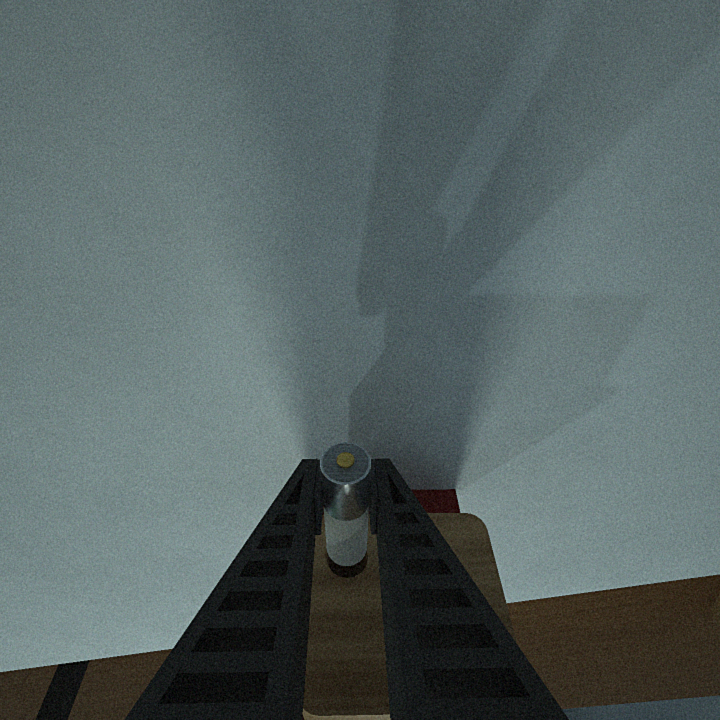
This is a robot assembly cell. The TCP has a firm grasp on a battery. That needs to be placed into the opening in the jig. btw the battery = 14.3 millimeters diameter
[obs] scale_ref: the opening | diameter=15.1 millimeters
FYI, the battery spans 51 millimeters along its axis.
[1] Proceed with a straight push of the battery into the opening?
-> Yes. It's lined up and straight, so guide it straight in.
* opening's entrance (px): (347, 556)
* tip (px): (346, 546)
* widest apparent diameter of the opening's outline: 41 px
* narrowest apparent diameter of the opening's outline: 40 px
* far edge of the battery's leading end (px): (346, 527)
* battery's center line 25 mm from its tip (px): (346, 509)
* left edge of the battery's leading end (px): (326, 546)
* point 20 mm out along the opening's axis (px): (347, 528)
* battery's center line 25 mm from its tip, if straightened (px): (346, 509)
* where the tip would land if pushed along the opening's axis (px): (346, 556)
